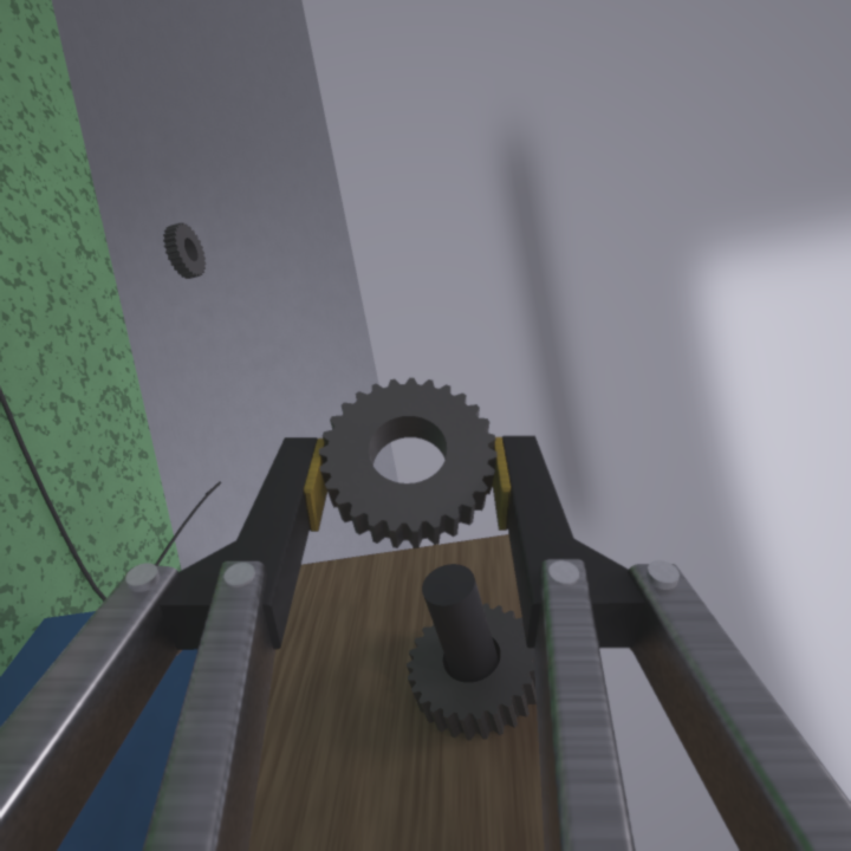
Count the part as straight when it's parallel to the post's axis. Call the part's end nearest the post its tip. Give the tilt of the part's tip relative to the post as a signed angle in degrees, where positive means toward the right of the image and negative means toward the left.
-7°
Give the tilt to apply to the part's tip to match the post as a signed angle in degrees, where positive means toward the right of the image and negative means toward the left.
+7°
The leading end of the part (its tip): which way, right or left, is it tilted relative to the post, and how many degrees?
Left, 7°
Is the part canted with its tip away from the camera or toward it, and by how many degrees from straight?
Tip away from the camera, 28°
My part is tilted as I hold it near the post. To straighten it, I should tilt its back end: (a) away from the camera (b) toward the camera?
a
